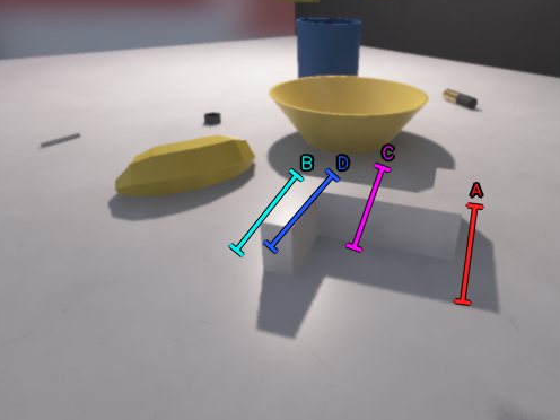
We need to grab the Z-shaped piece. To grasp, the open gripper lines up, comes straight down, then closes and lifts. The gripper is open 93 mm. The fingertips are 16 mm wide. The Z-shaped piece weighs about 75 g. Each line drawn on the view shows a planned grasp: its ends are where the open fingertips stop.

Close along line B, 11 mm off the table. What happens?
The fingers miss it, and close on air.
